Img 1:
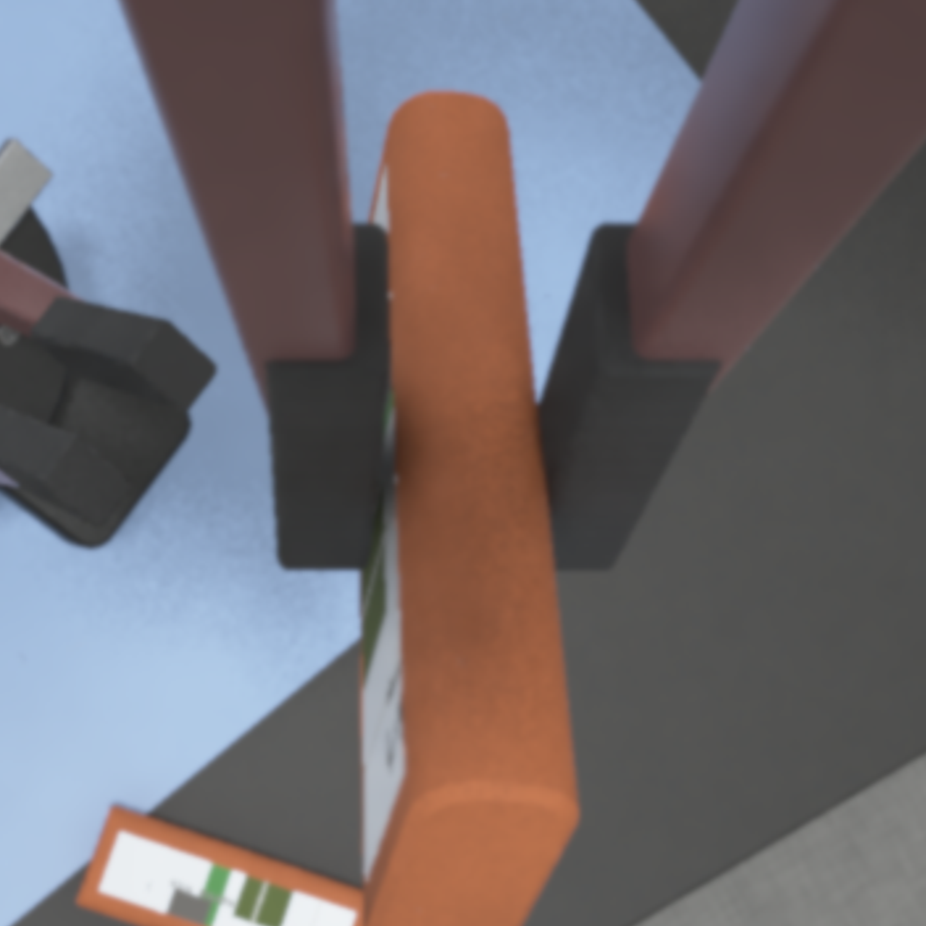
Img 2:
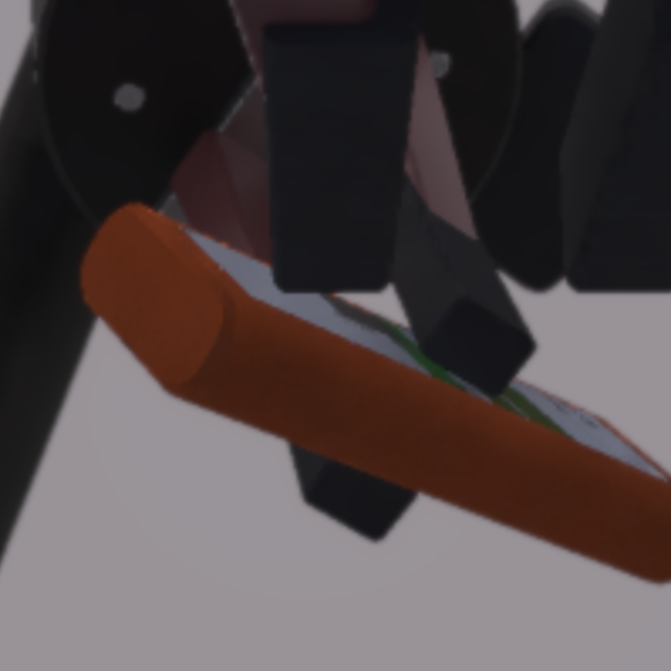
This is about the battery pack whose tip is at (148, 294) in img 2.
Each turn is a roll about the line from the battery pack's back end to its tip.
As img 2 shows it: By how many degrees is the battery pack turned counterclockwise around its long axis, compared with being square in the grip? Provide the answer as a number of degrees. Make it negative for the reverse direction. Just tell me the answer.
7.8
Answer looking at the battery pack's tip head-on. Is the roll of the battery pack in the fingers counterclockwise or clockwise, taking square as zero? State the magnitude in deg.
7.8 degrees counterclockwise
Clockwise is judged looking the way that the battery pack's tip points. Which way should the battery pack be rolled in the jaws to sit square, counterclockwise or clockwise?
counterclockwise
